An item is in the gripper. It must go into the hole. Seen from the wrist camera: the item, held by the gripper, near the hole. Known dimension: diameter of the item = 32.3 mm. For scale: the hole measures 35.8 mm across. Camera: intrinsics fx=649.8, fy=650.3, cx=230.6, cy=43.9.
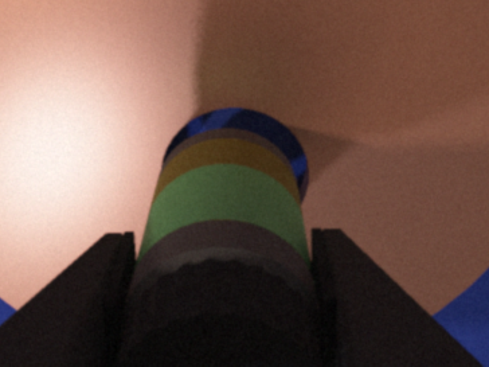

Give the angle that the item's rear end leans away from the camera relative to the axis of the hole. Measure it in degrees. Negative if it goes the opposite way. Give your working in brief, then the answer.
If it were straight, the item would be seen about 29° from end-on
It's seen about 29° from end-on
Its rear end leans 29 - 29 = 0°
Answer: 0
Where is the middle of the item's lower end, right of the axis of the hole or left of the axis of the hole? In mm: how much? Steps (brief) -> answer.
Leading end at [227, 189], hole at [234, 176]
Gap along the axis ≈ 6.3 mm
Pushed straight in, it lands at [227, 176]
Its miss has a component of 7.2 px left
Scale that way ≈ 4.15 px/mm
Offset = 7.2 / 4.15 = 1.7 mm
Answer: left, 1.7 mm
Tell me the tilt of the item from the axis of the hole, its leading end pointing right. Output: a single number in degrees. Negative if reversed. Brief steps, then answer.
Leading end at [227, 189]
50 mm back along its center line: [221, 344]
If it were straight, that would be at [221, 345]
The difference has a component of 0.5 px left
At about 6.35 px/mm, that's 0.5 / 6.35 = 0.1 mm
Its rear end leans asin(0.1 / 50) = 0° that way
Answer: 0
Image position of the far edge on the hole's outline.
[233, 241]
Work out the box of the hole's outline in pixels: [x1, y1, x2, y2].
[160, 107, 308, 241]
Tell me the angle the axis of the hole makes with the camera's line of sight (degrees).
28 degrees
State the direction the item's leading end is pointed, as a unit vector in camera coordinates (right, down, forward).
[0.01, -0.28, 0.96]
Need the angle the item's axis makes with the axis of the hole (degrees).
0 degrees
